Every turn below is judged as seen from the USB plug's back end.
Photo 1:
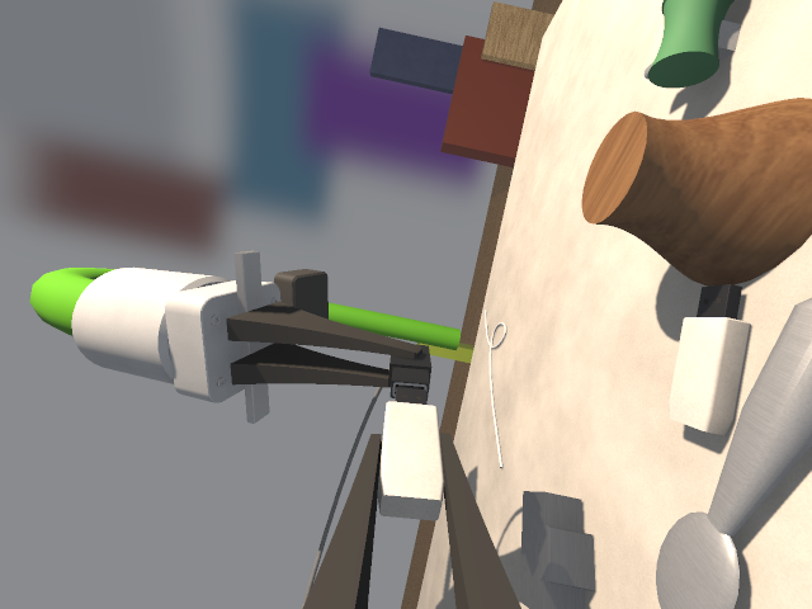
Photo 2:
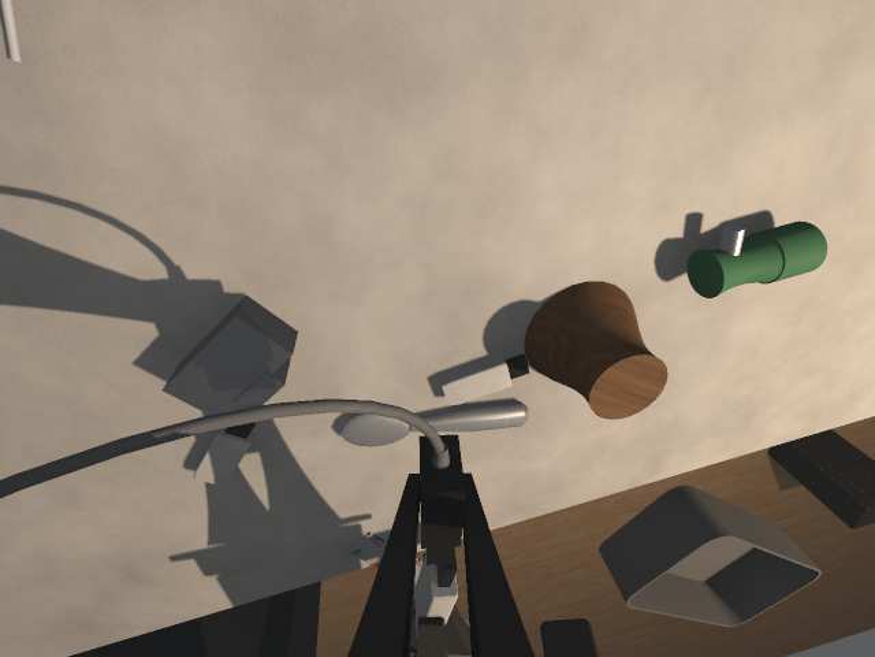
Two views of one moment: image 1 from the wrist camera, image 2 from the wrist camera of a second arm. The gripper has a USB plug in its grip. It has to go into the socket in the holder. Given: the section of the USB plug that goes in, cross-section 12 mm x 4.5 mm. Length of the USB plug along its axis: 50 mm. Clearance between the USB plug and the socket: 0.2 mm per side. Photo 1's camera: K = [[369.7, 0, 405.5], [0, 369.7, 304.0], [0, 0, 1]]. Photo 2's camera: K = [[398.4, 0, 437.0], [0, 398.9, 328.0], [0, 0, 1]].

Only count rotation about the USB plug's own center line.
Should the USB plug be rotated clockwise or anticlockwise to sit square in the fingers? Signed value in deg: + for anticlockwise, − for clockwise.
7

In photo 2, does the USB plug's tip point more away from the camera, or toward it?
toward

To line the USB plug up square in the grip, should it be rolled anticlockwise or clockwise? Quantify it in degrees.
anticlockwise, 7°
